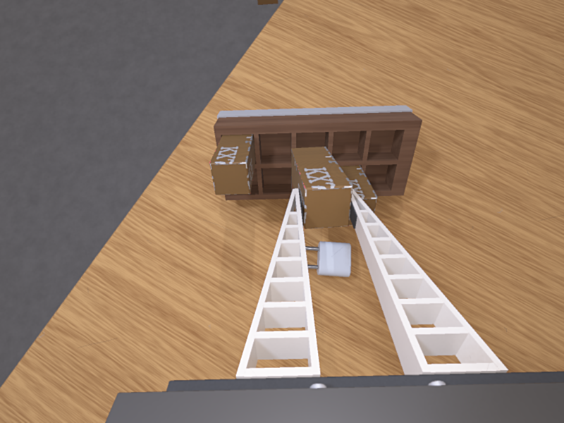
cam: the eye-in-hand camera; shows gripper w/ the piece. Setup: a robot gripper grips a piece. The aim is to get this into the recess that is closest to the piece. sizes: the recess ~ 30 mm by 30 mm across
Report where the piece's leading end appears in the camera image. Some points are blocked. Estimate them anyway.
[308, 163]

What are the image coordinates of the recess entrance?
[311, 148]

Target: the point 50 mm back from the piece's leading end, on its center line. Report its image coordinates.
[319, 188]

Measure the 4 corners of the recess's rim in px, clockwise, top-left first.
[295, 132], [329, 131], [326, 162], [295, 163]

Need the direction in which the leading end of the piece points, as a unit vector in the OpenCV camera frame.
[-0.07, -0.49, 0.87]

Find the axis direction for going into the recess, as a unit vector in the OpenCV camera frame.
[-0.01, -0.57, 0.82]

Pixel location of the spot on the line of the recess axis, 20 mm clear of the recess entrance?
[314, 156]

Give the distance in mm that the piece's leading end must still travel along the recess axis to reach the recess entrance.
34 mm

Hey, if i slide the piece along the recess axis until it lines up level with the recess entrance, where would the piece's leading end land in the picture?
[304, 148]

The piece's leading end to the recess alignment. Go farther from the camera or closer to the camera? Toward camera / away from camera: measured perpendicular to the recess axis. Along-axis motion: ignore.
farther

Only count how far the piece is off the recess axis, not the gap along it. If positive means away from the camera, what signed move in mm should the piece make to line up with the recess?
+2 mm

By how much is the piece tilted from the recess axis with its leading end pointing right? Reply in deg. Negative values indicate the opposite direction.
-5

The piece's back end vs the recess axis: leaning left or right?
right

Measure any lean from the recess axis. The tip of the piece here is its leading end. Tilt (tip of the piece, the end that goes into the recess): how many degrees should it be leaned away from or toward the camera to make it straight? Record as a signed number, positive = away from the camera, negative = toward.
-4°

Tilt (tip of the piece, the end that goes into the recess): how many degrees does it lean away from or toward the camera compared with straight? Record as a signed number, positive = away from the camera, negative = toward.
4°

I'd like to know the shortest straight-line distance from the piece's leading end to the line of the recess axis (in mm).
7 mm
